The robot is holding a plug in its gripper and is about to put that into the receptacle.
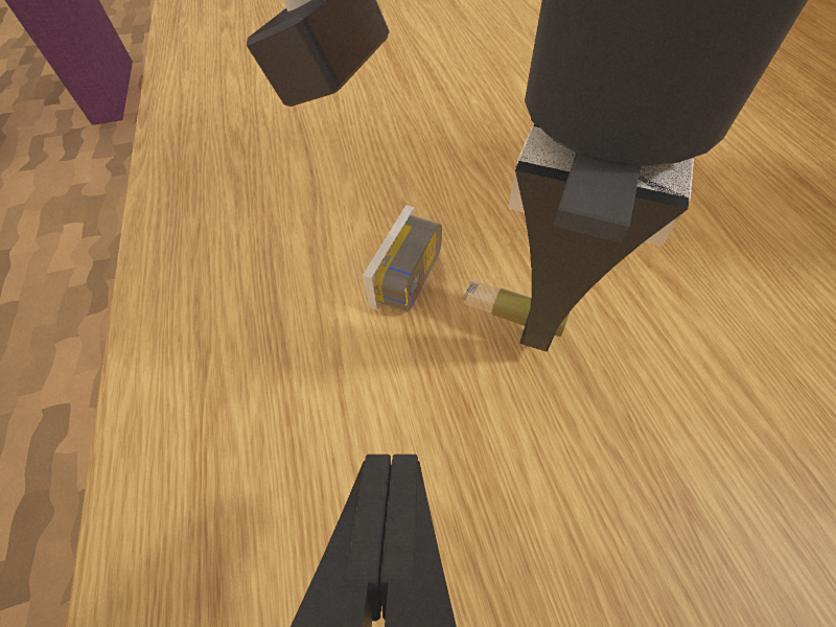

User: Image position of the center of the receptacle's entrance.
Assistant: [414, 282]
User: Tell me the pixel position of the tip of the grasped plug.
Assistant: [467, 291]
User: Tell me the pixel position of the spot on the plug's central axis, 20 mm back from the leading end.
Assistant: [505, 304]
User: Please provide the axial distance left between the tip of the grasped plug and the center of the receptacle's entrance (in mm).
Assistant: 27.7 mm
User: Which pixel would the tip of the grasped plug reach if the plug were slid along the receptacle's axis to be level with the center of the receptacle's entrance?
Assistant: [416, 275]
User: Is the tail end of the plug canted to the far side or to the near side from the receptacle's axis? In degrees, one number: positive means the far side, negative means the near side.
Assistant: -0.4
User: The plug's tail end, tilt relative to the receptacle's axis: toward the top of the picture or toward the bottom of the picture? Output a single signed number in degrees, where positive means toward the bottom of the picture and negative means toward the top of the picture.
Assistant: 1.1
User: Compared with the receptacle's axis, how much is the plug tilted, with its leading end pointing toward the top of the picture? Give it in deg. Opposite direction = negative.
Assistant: 1.1
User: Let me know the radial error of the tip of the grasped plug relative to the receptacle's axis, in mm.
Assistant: 3.9 mm
